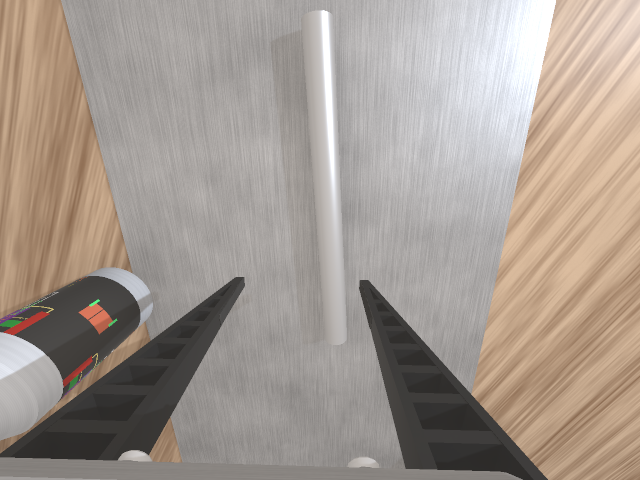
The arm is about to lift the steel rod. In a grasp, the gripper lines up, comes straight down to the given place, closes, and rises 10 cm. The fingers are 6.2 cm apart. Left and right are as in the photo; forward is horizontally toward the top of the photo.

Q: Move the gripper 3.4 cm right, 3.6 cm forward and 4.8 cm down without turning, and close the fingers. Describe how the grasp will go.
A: It's held firmly, and lifts cleanly.
